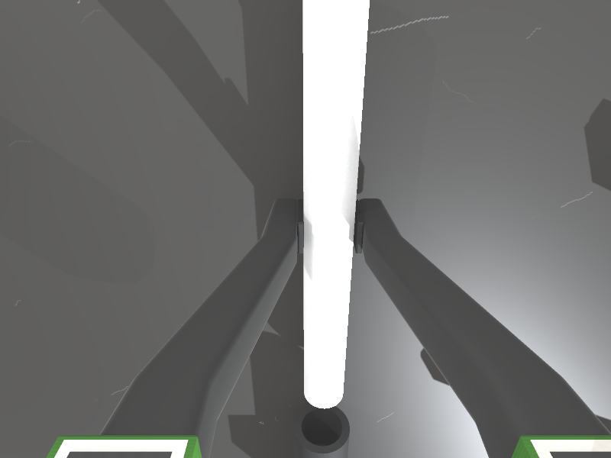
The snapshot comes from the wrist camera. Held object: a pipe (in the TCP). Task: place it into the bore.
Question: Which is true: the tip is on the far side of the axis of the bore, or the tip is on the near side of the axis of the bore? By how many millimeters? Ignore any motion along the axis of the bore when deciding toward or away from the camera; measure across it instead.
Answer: Far side, 0.6 mm
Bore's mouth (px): (321, 426)
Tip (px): (323, 391)
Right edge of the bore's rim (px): (342, 427)
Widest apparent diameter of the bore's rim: 41 px
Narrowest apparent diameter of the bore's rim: 37 px
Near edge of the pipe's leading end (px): (322, 408)
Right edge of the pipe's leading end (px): (343, 392)
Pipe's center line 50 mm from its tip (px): (327, 279)
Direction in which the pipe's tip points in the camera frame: [0.00, 0.87, 0.49]
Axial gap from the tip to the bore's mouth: 19.2 mm
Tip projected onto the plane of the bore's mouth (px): (322, 425)
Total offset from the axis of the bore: 0.6 mm
